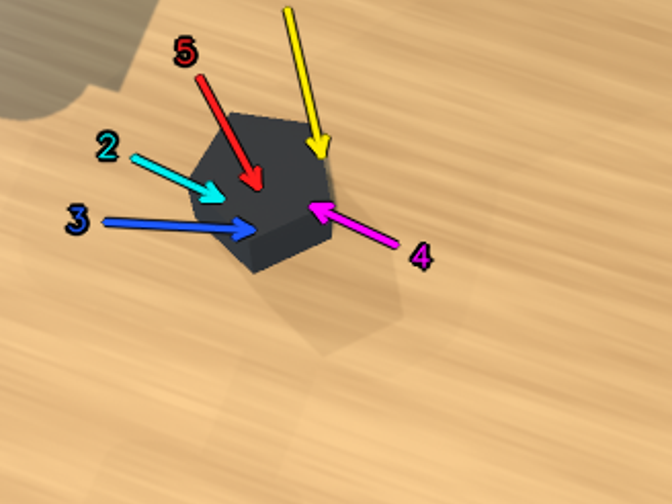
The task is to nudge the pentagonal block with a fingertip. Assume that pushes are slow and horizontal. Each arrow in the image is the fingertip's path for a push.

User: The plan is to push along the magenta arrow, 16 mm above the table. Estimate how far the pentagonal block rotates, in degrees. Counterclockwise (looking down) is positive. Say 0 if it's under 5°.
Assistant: 0
